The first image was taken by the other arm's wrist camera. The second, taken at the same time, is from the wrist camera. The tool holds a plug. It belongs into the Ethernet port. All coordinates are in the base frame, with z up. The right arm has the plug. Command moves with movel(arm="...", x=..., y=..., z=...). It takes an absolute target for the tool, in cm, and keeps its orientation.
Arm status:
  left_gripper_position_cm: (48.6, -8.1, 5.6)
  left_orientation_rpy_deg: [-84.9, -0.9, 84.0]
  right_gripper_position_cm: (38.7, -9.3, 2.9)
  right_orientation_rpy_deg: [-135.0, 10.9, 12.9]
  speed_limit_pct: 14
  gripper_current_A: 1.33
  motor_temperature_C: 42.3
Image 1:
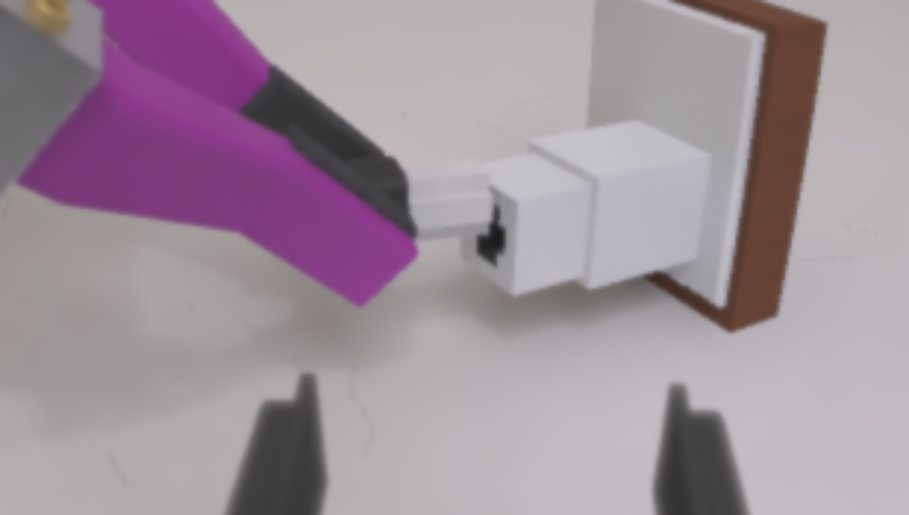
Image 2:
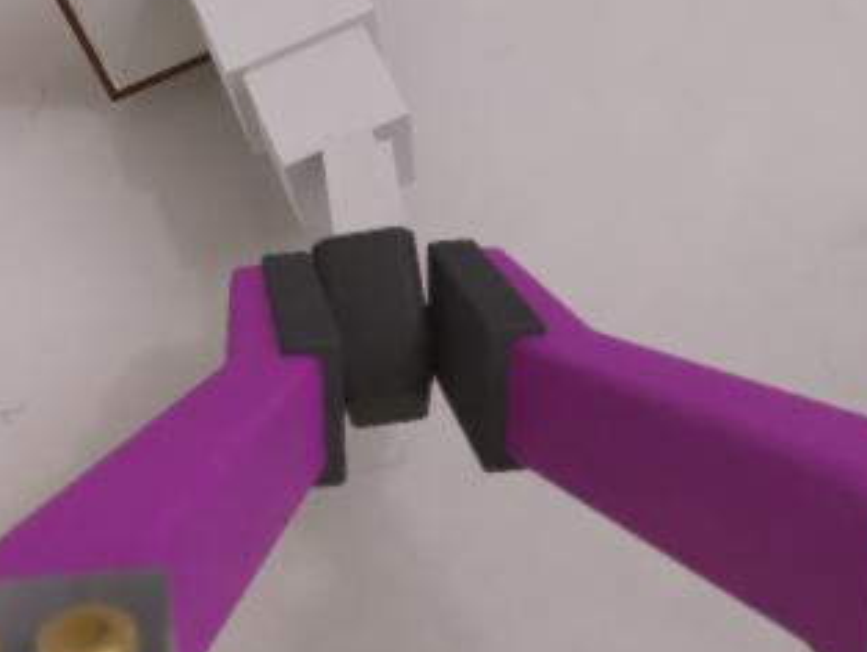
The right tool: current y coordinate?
-9.3
